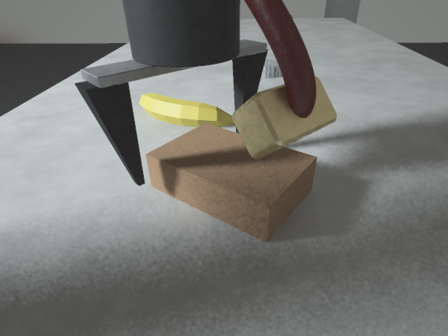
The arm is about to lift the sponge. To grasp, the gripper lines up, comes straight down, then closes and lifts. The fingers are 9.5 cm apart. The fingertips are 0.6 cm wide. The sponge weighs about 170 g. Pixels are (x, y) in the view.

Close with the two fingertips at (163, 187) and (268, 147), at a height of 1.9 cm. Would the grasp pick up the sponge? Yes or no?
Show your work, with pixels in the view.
Way in: clear.
The fingers overlap it by 1.1 cm from their tips.
Width at the pads: 7.3 cm
Once gripped, the pads press on it about 20° from head-on.
Weight: about 170 g
Center of mass: (230, 172), 0.7 cm horizontally from the middle of where it's gripped
The pads can hold that.
Answer: Yes
